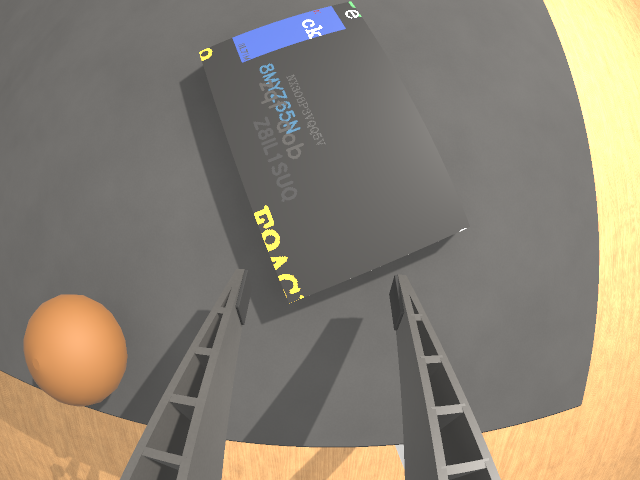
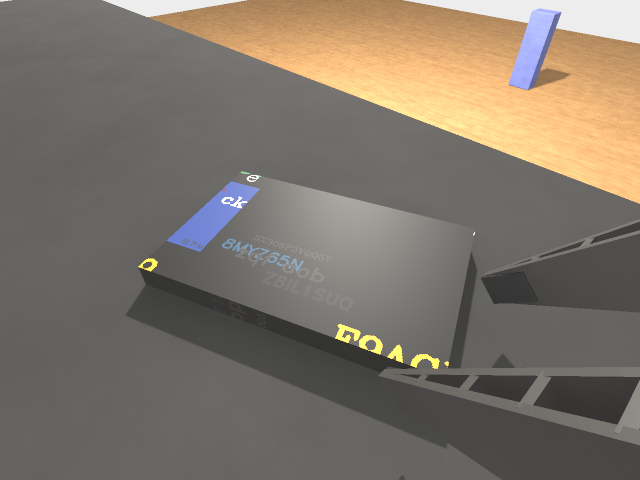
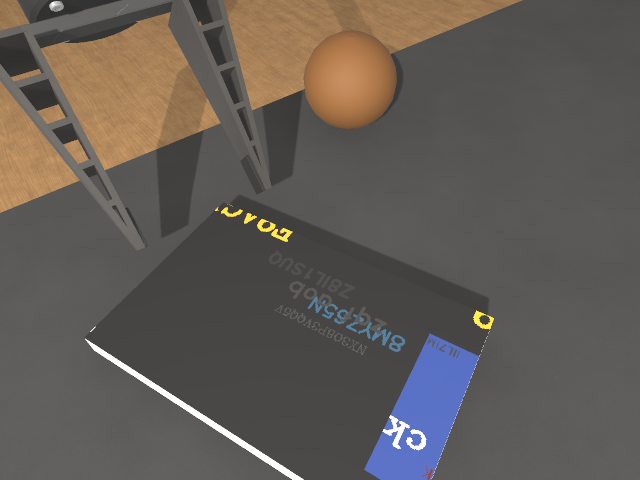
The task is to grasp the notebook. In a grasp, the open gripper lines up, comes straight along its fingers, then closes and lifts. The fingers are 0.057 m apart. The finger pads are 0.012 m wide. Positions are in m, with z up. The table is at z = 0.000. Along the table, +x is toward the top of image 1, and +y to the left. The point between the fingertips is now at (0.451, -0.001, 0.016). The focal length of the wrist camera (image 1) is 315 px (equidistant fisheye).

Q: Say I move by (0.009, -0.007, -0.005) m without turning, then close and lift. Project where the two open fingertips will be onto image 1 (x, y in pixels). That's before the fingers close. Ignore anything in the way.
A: (268, 257) and (404, 262)

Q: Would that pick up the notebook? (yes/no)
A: no

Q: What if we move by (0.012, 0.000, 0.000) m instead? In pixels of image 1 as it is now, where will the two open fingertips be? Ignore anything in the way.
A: (250, 249) and (391, 254)

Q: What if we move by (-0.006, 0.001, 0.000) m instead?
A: (246, 295) and (387, 300)

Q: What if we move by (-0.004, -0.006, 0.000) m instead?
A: (265, 289) and (406, 293)

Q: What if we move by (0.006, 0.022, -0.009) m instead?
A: (207, 264) and (336, 269)

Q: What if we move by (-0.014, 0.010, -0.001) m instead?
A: (227, 312) and (365, 319)
